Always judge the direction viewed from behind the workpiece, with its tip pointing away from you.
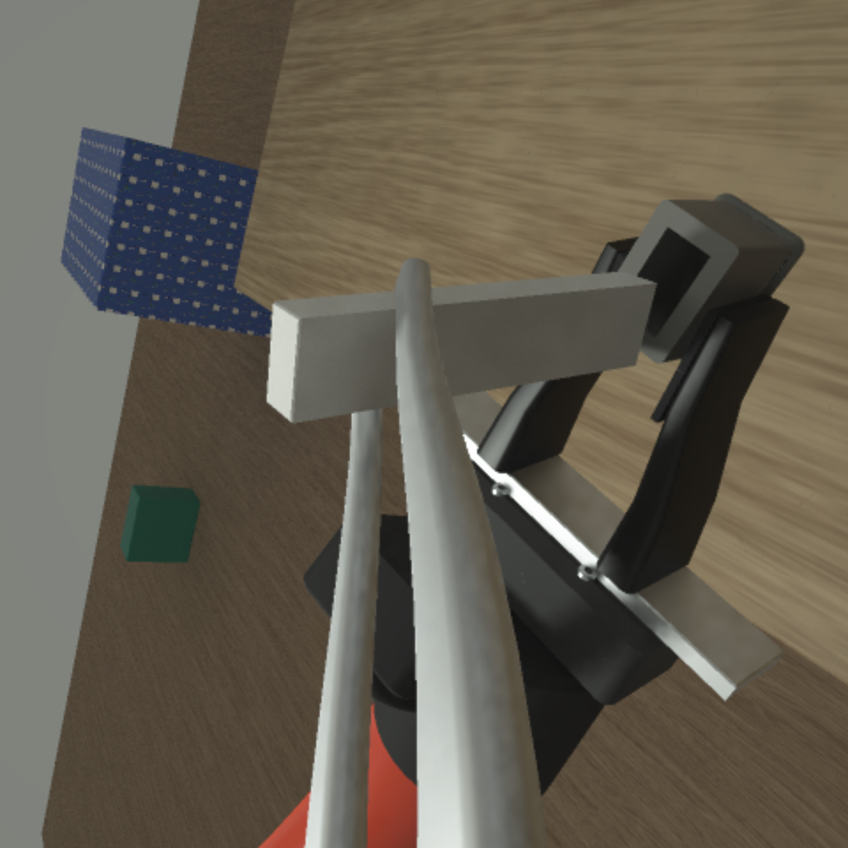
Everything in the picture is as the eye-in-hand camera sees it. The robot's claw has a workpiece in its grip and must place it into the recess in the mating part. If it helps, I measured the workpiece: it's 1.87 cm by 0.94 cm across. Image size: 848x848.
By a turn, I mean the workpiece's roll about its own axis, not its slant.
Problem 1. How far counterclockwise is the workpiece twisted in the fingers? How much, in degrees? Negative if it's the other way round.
18.5

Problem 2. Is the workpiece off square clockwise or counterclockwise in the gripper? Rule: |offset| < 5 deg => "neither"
counterclockwise
